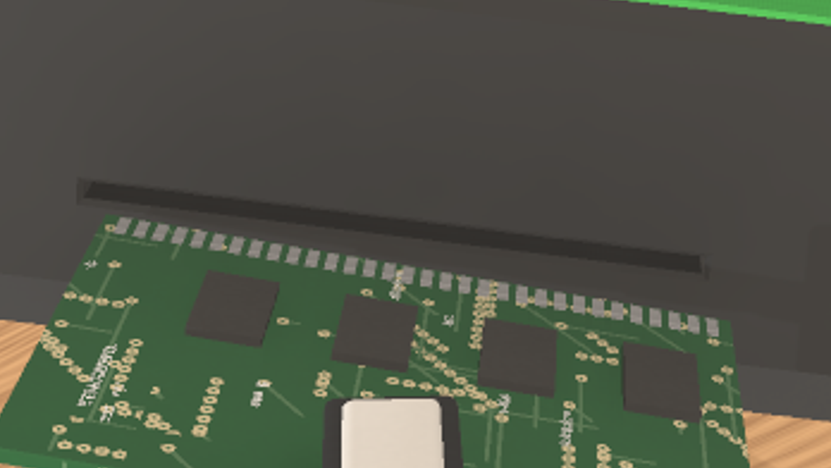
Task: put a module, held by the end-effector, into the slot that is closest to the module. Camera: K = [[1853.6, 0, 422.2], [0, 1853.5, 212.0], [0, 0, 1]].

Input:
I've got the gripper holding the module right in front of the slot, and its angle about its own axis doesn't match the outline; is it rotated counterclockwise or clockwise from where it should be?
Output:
It's rotated 2° clockwise from where it should be.

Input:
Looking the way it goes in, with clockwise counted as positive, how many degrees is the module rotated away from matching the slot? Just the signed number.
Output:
+2

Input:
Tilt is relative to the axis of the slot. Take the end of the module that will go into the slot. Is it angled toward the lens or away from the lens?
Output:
Toward the lens

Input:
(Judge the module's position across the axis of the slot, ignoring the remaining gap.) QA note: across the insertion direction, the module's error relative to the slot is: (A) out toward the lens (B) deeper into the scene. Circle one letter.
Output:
B

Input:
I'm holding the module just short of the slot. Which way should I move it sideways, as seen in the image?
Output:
Left.
